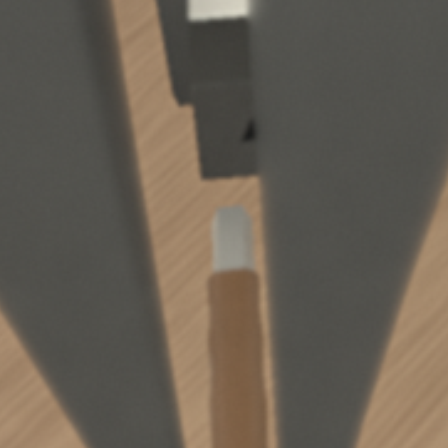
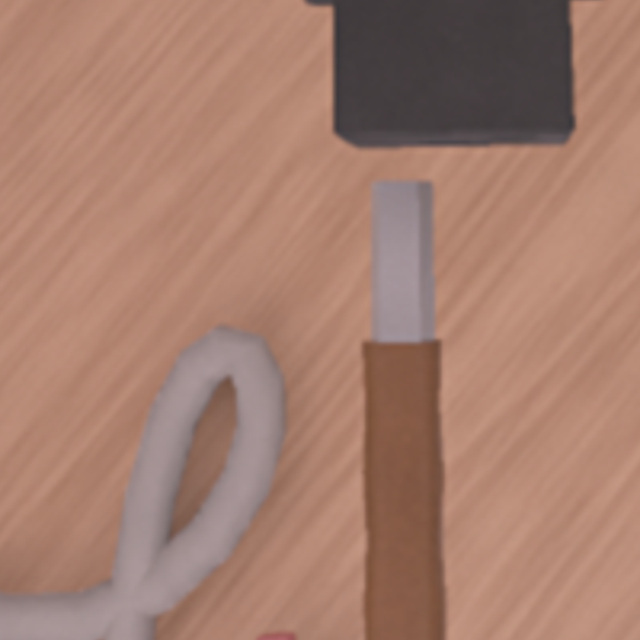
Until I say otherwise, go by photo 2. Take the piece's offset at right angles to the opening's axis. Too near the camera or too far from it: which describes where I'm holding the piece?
Too far from it.
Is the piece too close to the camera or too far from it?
Too far
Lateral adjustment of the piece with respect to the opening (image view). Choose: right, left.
Right
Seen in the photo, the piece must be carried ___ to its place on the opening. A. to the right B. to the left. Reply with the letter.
A
